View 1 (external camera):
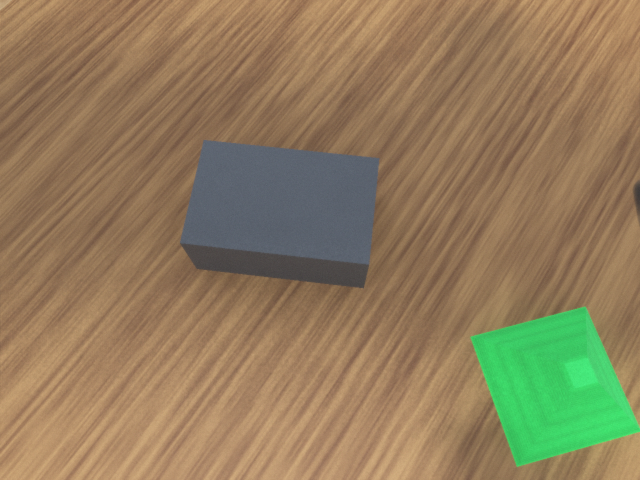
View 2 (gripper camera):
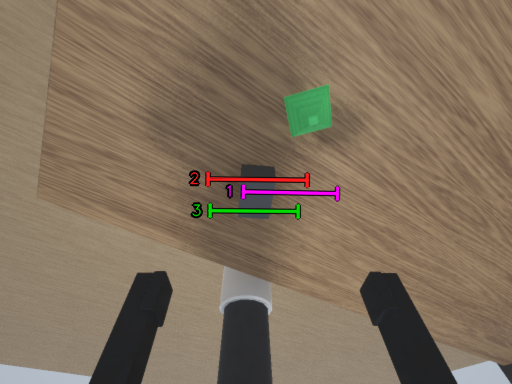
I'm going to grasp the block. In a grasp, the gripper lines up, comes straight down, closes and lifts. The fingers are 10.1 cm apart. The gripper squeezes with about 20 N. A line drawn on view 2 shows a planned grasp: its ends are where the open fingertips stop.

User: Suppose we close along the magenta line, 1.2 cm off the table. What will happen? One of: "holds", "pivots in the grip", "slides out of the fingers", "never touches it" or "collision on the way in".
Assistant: collision on the way in
